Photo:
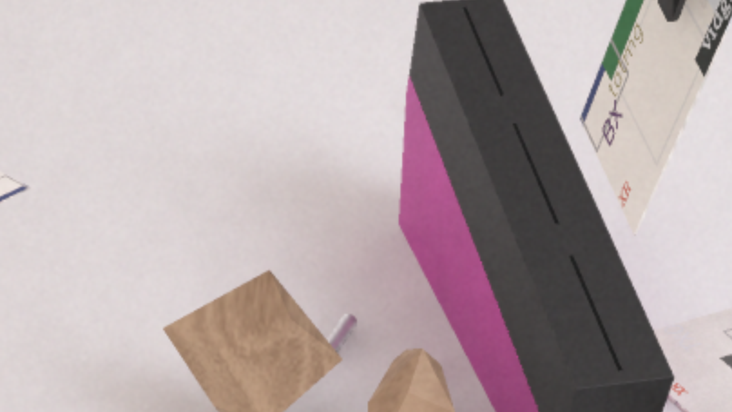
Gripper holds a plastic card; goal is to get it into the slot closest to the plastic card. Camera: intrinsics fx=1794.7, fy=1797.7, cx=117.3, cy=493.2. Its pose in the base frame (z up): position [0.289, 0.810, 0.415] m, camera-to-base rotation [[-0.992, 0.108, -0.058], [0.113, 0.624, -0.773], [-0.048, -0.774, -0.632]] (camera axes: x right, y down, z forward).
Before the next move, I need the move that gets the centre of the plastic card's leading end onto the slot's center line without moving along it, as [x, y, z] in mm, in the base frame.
[-9.2, -0.9, 0.2]
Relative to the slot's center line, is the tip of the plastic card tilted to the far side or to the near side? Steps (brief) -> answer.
Tip at [606, 175]
50 mm back along its center line: [662, 44]
If it were straight, that would be at [641, 45]
The difference has a component of 6.9 px to the far side
At about 2.16 px/mm, that's 6.9 / 2.16 = 3.2 mm
Its rear end leans asin(3.2 / 50) = 4° that way, so its tip points to the near side
=> near side
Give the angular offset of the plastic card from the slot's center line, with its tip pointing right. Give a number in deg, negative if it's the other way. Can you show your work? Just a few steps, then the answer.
Tip at [606, 175]
50 mm back along its center line: [662, 44]
If it were straight, that would be at [641, 45]
The difference has a component of 19.4 px right
At about 3.53 px/mm, that's 19.4 / 3.53 = 5.5 mm
Its rear end leans asin(5.5 / 50) = 6° that way, so its tip points left
=> -6
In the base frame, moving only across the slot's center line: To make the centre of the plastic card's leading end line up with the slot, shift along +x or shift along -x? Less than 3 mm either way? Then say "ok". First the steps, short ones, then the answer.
Move right ≈ 7.8 mm, along [-0.89, 0.44, -0.11]
Move to the far side ≈ 5.0 mm, along [-0.45, -0.87, 0.20]
x: 7.8 × -0.89 + 5.0 × -0.45 = -9.2 mm
=> -x
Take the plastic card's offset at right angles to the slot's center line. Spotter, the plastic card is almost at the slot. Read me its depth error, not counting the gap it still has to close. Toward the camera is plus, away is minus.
+5.0 mm
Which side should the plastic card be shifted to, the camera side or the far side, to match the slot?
The far side, 5.0 mm.
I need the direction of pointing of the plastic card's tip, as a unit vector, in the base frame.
[0.13, -0.22, -0.97]
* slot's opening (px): [594, 311]
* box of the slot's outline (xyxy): [569, 256, 621, 369]
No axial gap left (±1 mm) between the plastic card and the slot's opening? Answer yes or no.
no
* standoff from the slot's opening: 63.7 mm
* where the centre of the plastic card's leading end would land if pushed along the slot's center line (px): [569, 316]
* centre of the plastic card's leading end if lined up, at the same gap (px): [634, 170]
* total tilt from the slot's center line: 7 deg
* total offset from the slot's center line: 9.3 mm
